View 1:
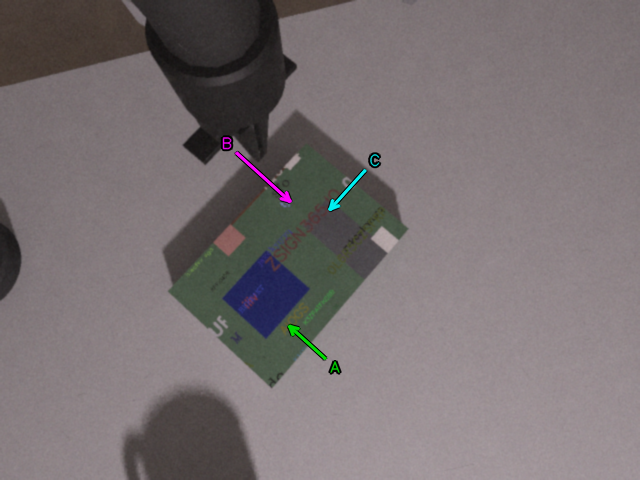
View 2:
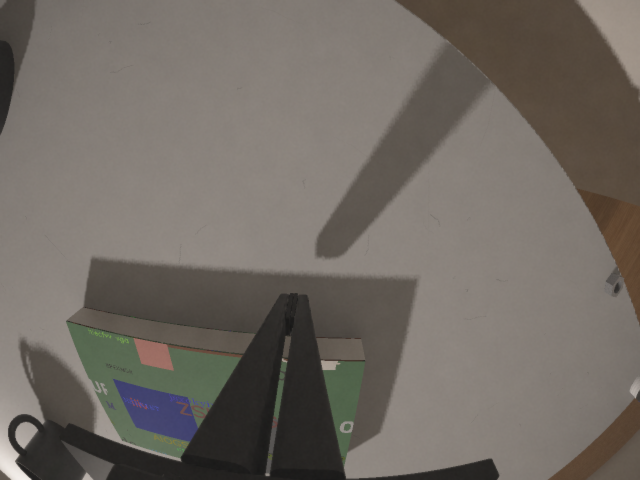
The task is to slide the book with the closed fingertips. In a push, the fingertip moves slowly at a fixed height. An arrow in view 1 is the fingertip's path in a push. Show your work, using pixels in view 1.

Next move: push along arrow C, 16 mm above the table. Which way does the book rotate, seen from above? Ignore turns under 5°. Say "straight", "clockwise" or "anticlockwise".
Center of mass: [290, 261]
Path: [364, 170] to [330, 209]
Looking along the push, its line passes 4 mm right of the center of mass.
That leaves almost no lever to turn it.
Answer: straight
